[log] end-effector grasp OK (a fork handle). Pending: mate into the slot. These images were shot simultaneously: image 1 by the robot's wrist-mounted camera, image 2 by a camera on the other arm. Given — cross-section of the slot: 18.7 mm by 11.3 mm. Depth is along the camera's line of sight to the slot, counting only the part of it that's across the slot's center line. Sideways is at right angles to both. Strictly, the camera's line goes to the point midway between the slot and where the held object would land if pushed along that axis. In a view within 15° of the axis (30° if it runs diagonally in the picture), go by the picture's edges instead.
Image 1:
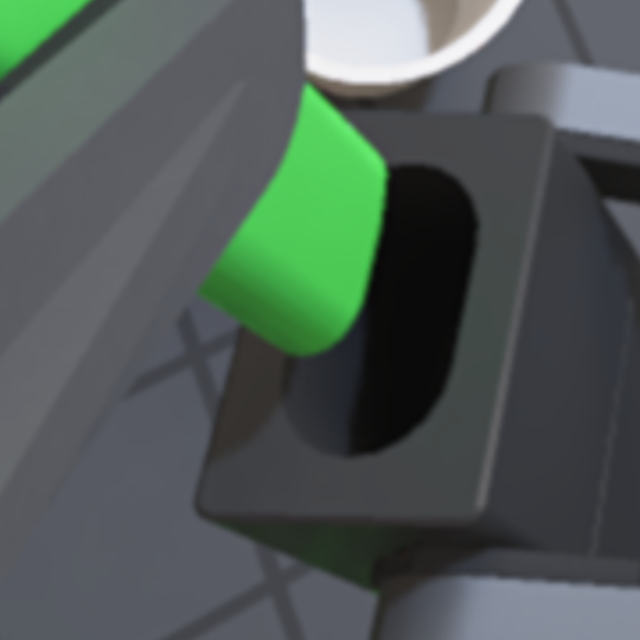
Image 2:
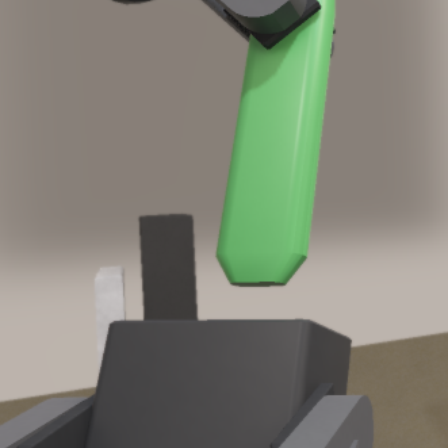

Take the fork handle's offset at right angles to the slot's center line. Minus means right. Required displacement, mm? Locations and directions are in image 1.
-0.9 mm
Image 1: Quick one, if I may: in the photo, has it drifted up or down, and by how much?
Up, 1.1 mm
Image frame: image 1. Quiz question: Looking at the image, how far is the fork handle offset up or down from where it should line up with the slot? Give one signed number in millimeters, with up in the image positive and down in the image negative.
+1.1 mm
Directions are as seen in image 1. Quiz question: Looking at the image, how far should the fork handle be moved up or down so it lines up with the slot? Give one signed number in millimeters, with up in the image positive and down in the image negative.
-1.1 mm
